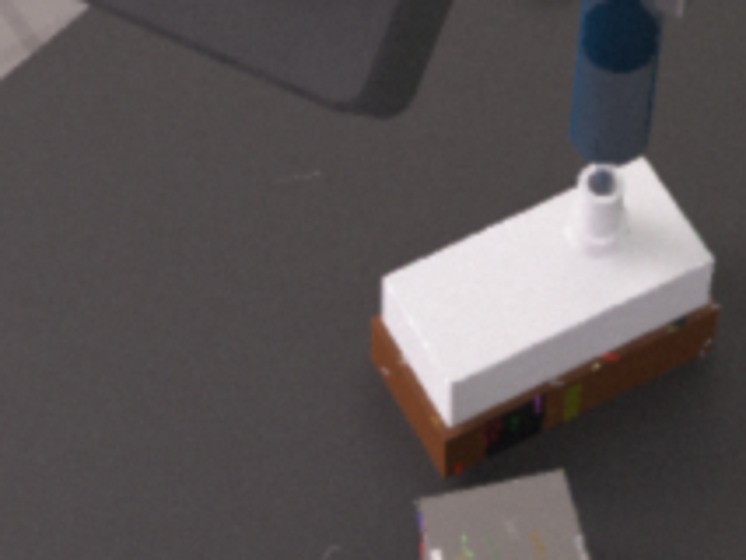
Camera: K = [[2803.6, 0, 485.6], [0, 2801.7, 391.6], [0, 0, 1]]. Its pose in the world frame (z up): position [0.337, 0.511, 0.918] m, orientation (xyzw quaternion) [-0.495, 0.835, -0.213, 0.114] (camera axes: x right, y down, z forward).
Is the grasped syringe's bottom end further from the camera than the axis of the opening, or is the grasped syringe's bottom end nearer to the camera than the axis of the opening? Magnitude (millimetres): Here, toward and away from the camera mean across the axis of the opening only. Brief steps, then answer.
Leading end at (604, 183), opening at (602, 183)
Gap along the axis ≈ 1.4 mm
Pushed straight in, it lands at (603, 186)
Its miss has a component of 3.1 px nearer to the camera
Scale that way ≈ 3.54 px/mm
Offset = 3.1 / 3.54 = 0.9 mm
Answer: 0.9 mm nearer
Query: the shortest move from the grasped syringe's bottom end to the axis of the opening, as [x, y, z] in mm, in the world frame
[1.0, -0.1, 0.0]
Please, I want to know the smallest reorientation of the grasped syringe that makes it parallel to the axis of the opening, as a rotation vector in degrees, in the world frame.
[-4, -5, 0]
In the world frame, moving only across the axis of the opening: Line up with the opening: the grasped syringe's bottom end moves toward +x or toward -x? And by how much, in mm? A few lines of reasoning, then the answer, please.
Move to the right ≈ -0.4 mm, along [-0.58, -0.82, 0.00]
Move further from the camera ≈ 0.9 mm, along [0.82, -0.58, 0.00]
x: -0.4 × -0.58 + 0.9 × 0.82 = 1.0 mm
Answer: 1.0 mm +x
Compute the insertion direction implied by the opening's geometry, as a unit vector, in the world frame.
[0.00, 0.00, -1.00]
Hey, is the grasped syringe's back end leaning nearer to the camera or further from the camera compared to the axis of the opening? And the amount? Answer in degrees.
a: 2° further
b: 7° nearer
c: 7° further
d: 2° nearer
c
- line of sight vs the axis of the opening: 32°
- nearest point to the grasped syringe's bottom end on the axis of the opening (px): (602, 180)
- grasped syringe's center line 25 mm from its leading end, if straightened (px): (610, 125)
